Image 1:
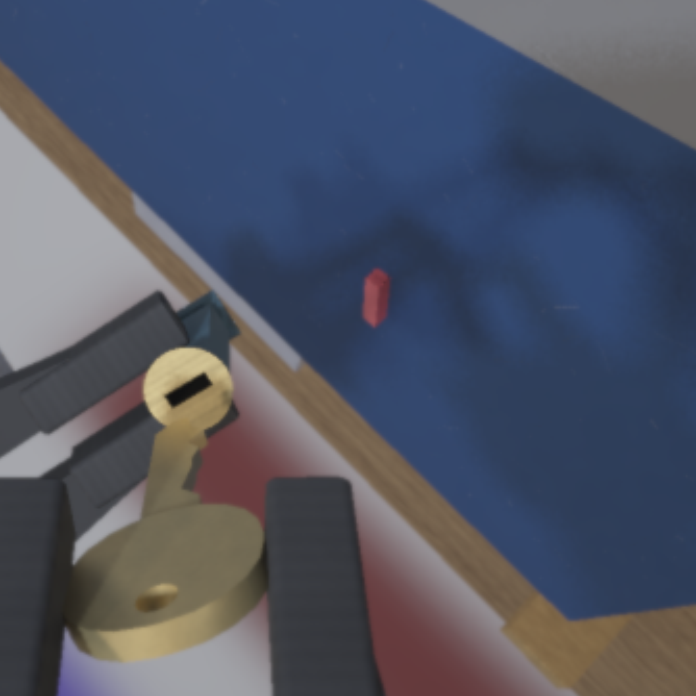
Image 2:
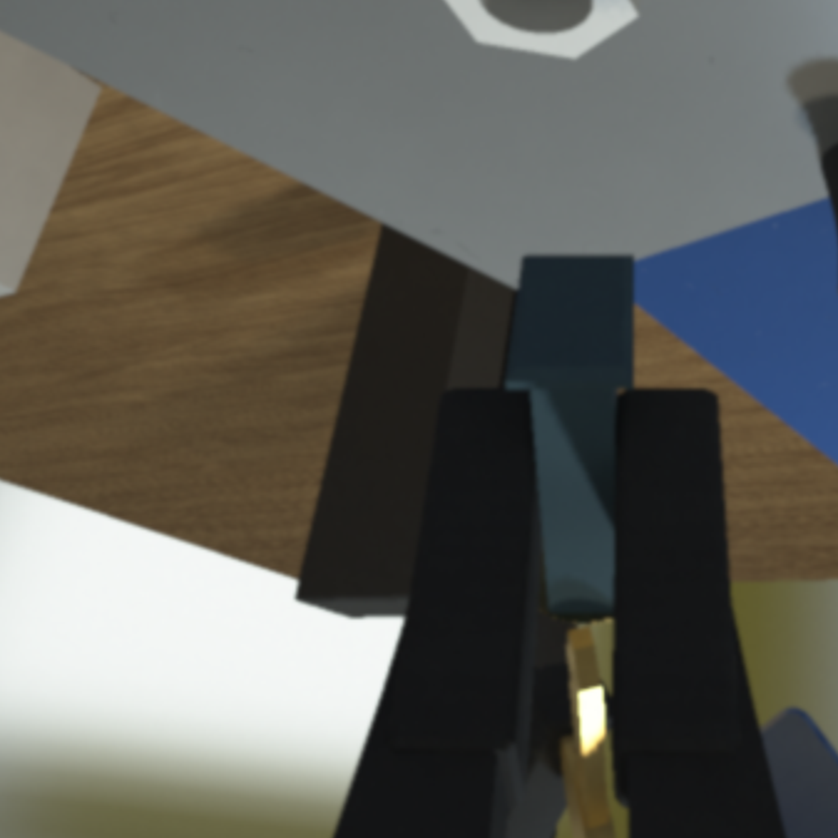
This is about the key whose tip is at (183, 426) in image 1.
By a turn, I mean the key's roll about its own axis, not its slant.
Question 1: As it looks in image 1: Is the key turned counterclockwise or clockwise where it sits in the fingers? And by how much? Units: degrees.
counterclockwise, 16°
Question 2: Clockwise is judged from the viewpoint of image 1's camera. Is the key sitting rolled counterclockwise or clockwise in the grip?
counterclockwise
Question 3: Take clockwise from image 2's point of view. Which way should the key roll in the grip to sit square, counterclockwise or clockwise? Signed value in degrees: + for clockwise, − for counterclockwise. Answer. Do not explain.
-16
